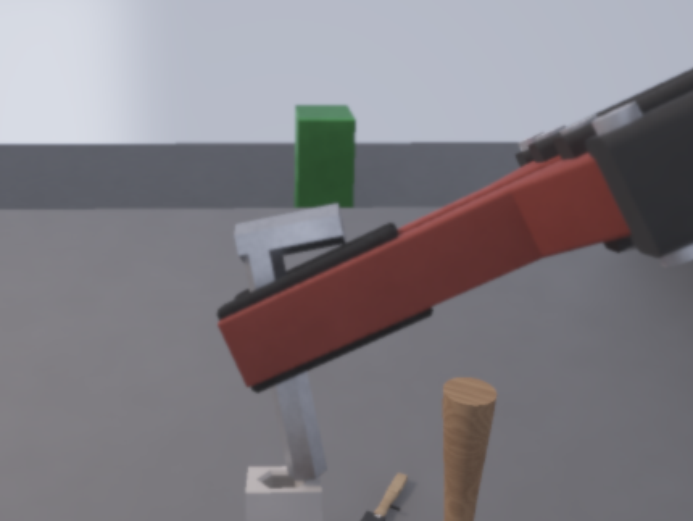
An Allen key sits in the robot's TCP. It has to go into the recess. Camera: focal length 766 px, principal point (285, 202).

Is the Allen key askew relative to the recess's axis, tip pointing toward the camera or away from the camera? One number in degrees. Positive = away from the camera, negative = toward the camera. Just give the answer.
-1
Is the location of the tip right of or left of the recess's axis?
Right
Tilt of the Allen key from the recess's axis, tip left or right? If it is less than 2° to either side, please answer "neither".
Right
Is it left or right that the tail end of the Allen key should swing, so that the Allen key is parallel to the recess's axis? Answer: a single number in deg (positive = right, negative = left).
11
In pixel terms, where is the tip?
(308, 474)
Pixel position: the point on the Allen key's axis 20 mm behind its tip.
(279, 334)
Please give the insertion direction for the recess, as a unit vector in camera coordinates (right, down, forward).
[0.01, 1.00, 0.03]
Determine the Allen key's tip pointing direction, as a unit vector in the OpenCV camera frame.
[0.20, 0.98, 0.01]
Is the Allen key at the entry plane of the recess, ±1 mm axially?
Yes
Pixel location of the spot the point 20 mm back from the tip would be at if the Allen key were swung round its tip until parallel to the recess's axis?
(306, 332)
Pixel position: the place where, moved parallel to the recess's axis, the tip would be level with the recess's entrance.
(308, 478)
